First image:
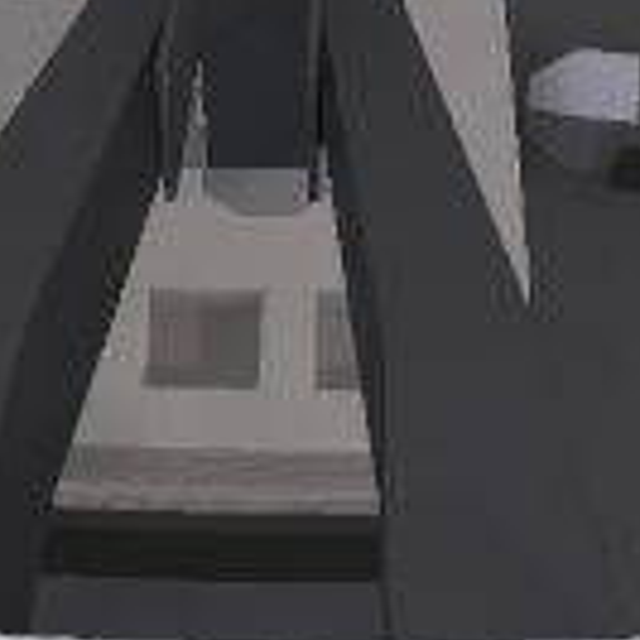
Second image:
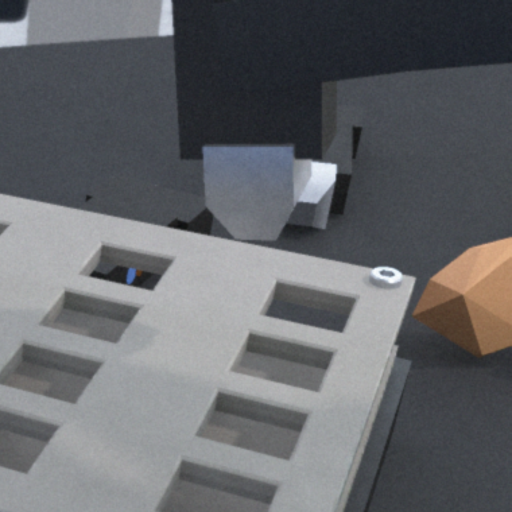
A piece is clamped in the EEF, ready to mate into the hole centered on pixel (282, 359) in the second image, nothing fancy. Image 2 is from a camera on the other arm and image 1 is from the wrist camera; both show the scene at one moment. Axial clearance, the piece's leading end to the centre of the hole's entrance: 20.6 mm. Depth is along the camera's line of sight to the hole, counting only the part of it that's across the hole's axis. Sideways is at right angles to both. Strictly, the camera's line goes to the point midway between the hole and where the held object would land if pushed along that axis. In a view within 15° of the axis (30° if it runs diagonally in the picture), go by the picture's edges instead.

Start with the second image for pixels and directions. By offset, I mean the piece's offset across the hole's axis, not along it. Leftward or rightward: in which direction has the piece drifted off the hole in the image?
Leftward

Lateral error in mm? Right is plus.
-8.5 mm

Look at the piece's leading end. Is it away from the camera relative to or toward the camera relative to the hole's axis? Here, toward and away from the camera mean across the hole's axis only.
away

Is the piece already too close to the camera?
No

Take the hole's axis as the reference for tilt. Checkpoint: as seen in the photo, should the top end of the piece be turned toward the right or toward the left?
right

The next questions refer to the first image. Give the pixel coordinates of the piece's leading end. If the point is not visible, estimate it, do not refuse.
(270, 198)

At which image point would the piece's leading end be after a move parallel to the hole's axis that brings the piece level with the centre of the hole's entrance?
(276, 279)

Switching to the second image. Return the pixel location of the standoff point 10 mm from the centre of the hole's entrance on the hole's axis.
(291, 314)

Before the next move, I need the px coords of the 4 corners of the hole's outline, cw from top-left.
(249, 330), (334, 349), (317, 390), (229, 369)

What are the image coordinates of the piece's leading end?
(260, 232)

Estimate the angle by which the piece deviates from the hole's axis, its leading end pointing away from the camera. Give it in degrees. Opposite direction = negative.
-1

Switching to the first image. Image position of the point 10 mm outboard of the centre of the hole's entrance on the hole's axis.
(197, 299)

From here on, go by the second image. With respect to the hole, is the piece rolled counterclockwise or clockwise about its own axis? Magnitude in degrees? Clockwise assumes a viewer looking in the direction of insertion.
0 deg

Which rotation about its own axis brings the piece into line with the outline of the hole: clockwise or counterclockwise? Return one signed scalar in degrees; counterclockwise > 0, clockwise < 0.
0

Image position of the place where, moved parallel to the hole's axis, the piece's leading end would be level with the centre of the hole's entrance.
(243, 323)

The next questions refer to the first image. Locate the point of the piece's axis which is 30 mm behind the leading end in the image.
(262, 23)

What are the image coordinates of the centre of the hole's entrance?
(202, 336)
